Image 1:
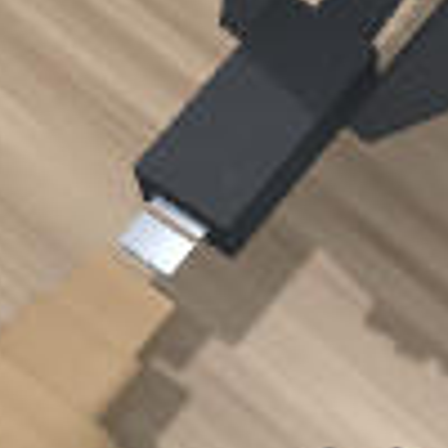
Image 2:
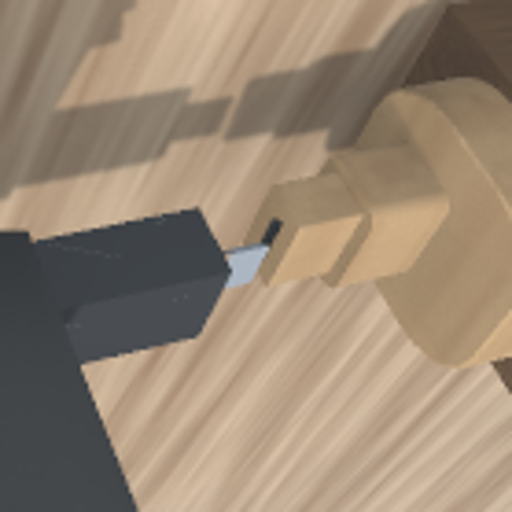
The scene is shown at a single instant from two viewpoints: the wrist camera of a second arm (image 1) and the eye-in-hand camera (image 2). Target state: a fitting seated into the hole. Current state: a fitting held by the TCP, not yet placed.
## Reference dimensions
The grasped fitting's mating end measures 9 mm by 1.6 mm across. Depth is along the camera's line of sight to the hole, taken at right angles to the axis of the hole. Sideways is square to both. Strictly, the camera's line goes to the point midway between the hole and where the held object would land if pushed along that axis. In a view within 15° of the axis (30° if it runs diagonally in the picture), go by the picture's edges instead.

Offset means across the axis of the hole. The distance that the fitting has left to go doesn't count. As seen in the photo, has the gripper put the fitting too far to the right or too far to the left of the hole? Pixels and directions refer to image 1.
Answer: It has put it too far to the left.

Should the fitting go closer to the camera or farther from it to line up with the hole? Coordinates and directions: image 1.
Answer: Farther
